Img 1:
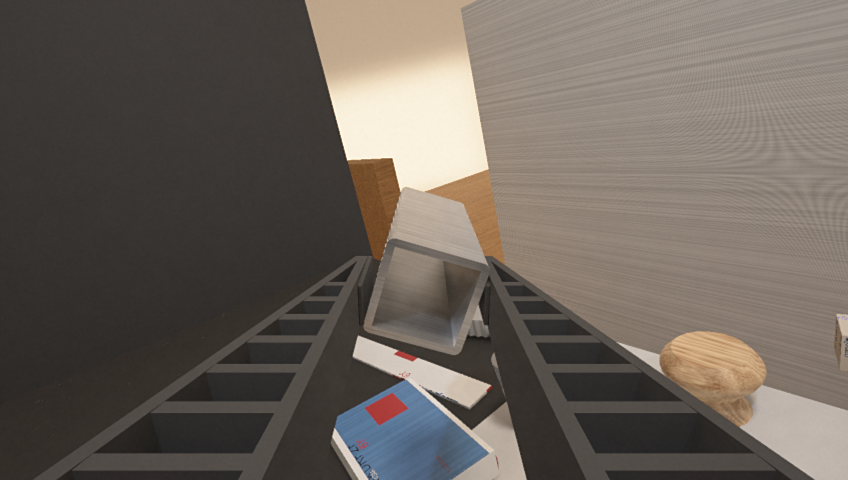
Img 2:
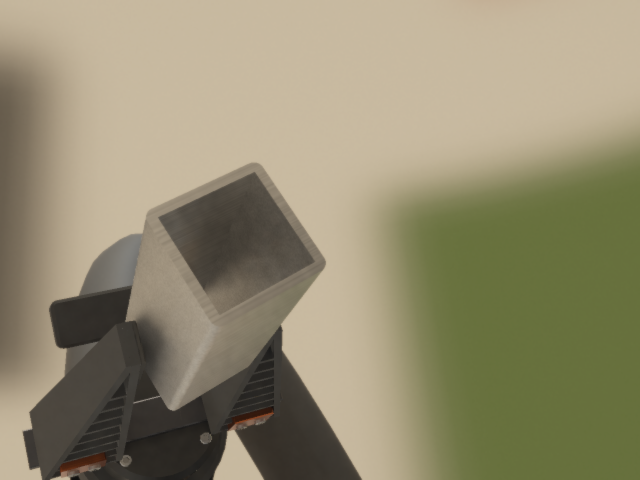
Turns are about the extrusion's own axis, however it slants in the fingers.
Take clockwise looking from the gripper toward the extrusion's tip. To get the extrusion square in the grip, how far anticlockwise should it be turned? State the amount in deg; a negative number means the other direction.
16.7
